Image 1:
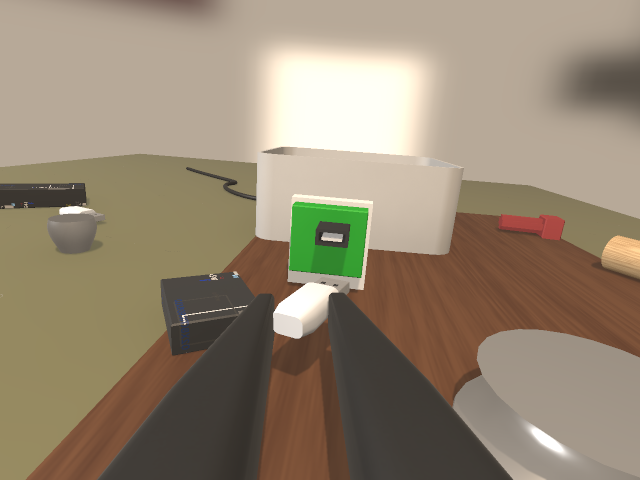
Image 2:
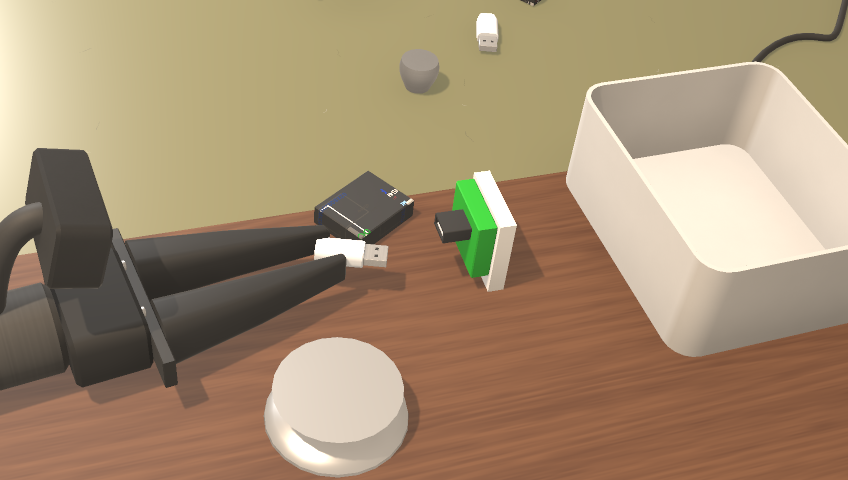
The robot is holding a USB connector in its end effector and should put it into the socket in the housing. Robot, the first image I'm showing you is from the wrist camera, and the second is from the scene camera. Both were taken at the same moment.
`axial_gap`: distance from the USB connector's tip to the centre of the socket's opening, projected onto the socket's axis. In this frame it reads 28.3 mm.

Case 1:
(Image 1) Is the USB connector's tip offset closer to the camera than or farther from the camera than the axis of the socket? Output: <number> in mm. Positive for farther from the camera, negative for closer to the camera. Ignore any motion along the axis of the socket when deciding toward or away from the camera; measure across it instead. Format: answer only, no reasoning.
9.8
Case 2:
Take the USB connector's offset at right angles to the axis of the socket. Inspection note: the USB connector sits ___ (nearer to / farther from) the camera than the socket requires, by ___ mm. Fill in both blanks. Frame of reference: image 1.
Farther from, 9.8 mm
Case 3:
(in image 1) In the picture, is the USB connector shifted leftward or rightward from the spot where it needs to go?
It's shifted rightward.
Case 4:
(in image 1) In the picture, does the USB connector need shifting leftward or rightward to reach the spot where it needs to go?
It needs shifting leftward.
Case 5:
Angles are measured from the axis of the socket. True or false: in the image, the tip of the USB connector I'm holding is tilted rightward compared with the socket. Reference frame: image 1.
True
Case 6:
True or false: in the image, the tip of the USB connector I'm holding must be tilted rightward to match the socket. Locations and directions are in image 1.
False
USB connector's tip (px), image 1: (335, 284)
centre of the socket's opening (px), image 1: (331, 238)
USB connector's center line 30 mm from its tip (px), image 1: (297, 316)
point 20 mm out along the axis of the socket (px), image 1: (327, 251)
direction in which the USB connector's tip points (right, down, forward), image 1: [0.45, -0.24, 0.86]
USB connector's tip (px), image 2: (387, 256)
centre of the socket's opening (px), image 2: (439, 228)
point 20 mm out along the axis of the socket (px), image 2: (402, 233)
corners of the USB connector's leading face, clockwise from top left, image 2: (388, 245), (388, 252), (386, 267), (386, 261)
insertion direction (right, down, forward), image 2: [0.95, -0.14, 0.27]
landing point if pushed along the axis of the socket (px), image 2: (439, 248)
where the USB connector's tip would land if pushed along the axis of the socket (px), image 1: (339, 260)
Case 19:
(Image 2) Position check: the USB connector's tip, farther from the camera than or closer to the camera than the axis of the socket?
farther
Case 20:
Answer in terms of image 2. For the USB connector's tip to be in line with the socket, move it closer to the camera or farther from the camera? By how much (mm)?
closer, 4.5 mm
